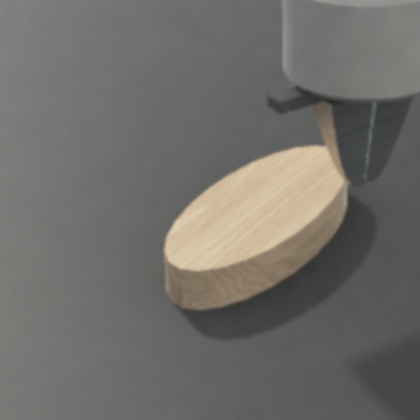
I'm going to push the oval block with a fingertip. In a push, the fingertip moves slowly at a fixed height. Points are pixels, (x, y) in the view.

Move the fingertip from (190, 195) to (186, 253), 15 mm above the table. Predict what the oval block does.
It slides, and turns counterclockwise by about 15° (seen from above).
